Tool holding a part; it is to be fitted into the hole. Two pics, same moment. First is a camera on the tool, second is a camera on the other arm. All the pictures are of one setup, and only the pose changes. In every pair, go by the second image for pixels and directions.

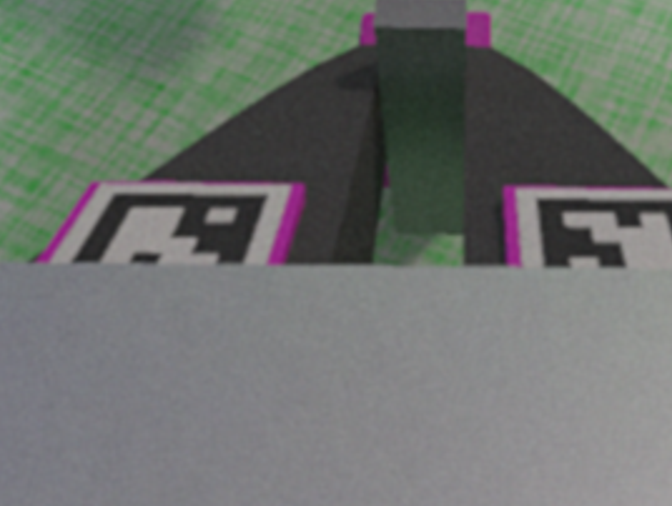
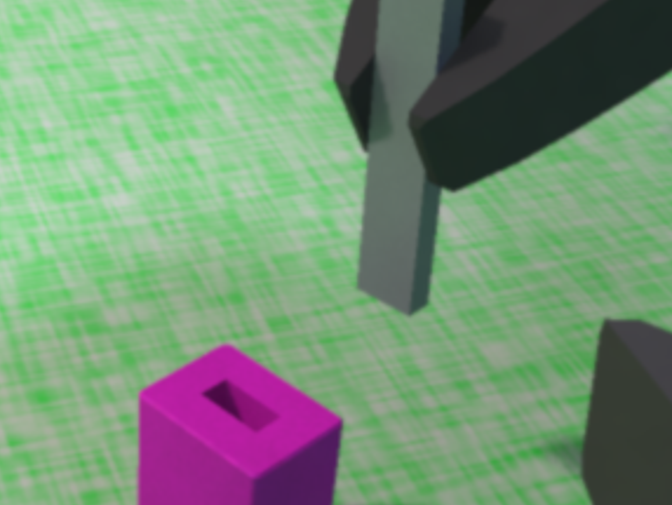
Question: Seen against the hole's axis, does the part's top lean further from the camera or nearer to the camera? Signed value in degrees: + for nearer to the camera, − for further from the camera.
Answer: -2
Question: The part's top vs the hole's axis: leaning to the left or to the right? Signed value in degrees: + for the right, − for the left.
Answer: -2

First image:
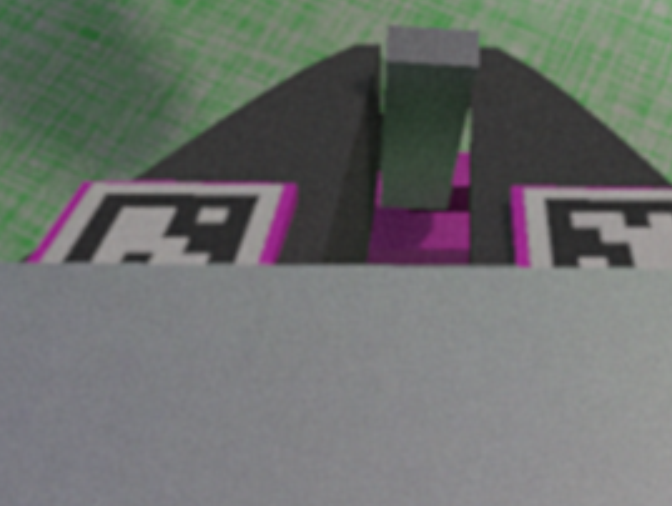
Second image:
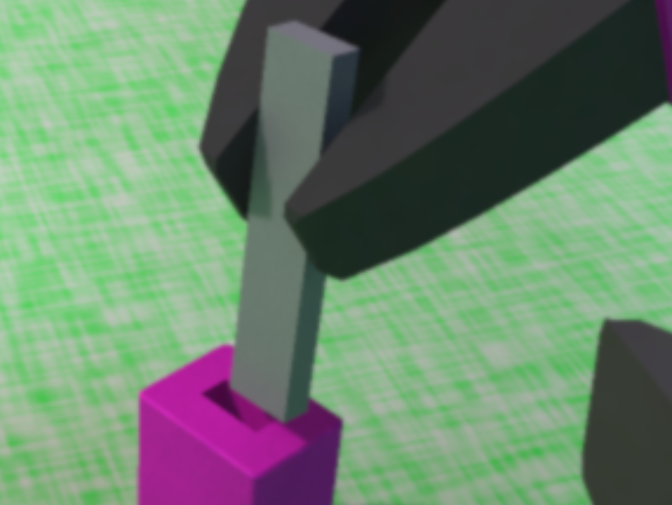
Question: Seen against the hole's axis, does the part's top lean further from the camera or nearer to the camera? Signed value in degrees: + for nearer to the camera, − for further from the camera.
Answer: -6
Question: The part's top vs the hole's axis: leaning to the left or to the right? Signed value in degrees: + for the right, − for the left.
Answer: 2

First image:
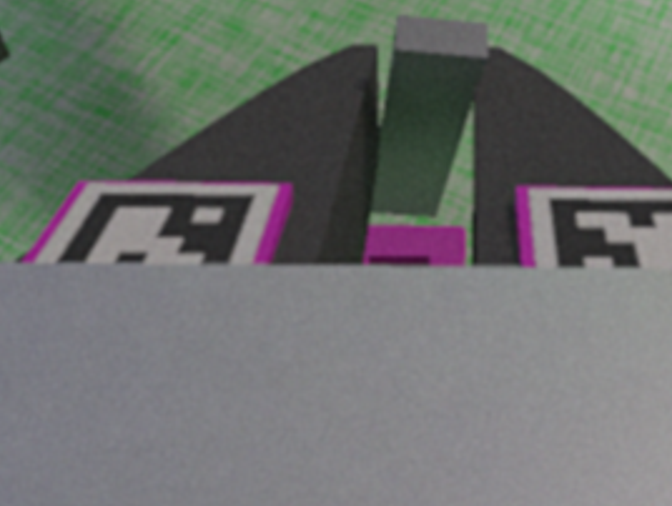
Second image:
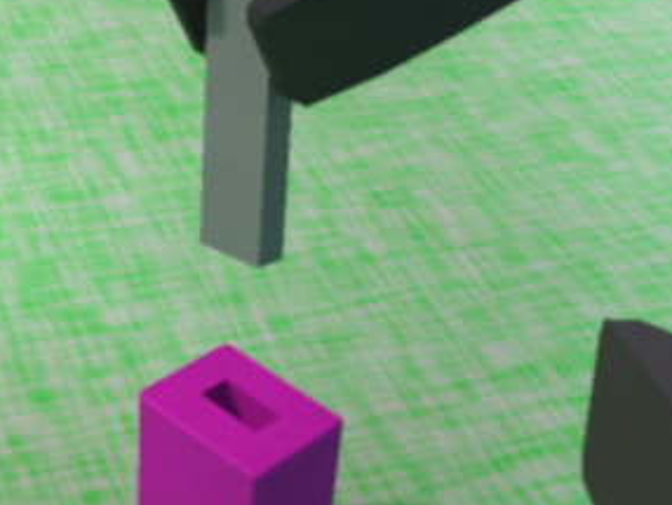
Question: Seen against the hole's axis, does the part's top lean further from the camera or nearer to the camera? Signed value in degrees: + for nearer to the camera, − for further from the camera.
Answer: -10
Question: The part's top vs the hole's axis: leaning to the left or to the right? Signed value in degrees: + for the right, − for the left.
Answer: -1

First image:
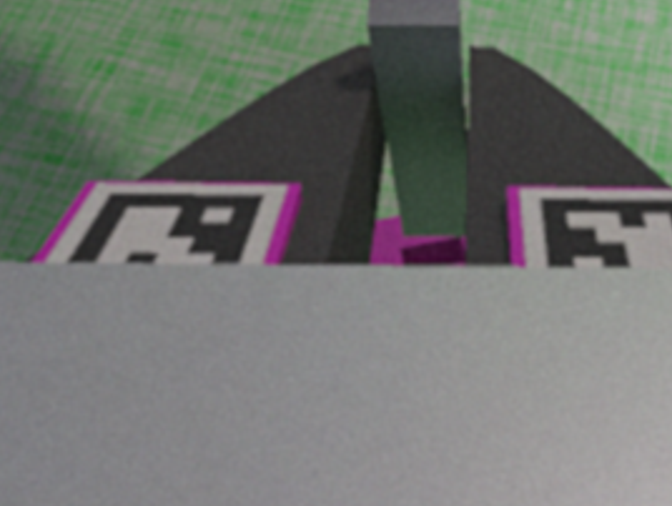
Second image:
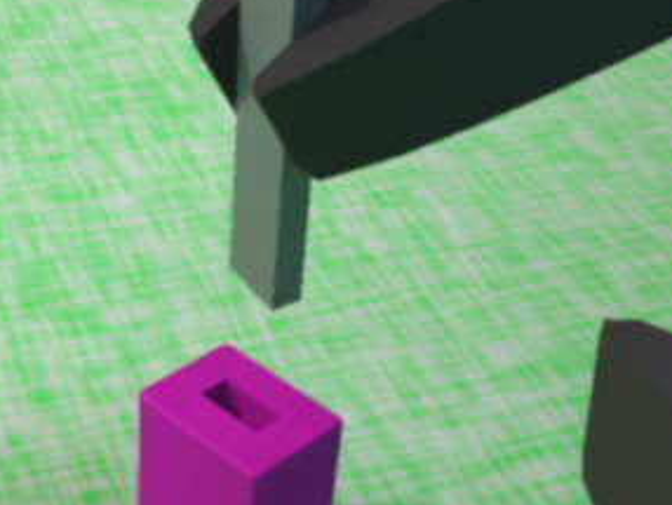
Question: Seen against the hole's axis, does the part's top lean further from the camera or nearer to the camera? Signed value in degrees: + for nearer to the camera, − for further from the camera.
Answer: 4
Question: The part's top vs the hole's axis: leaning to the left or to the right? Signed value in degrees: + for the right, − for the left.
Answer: -1
